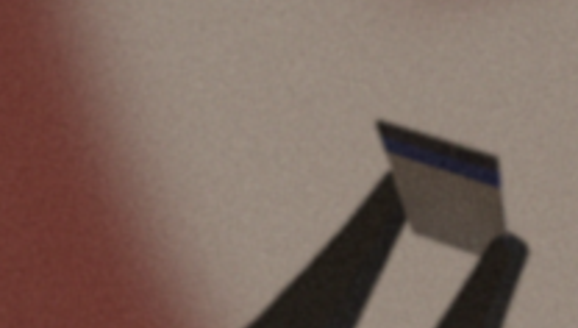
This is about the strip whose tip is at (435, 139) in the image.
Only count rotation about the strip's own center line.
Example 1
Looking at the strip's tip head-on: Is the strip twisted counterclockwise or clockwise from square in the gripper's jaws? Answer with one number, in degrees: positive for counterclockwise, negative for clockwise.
+16
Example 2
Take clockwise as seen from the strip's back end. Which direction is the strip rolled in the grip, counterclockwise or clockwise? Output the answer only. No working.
clockwise
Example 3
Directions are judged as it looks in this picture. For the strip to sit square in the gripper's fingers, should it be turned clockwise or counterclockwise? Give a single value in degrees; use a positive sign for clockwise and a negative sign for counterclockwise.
+16
